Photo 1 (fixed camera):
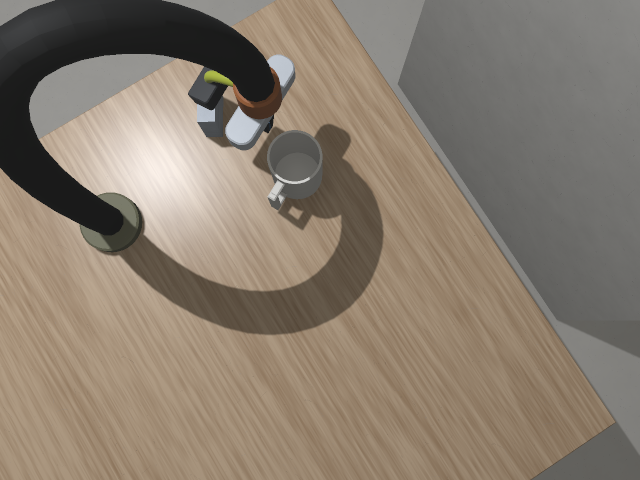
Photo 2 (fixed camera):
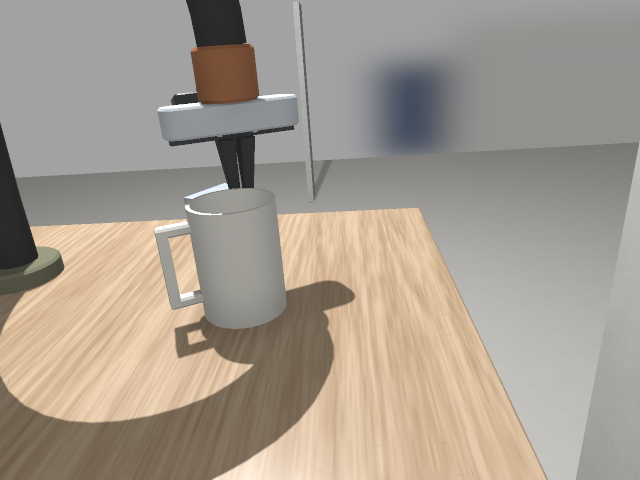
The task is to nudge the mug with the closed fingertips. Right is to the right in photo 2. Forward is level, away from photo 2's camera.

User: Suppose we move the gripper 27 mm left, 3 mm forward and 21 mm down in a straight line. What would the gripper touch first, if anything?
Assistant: Nothing
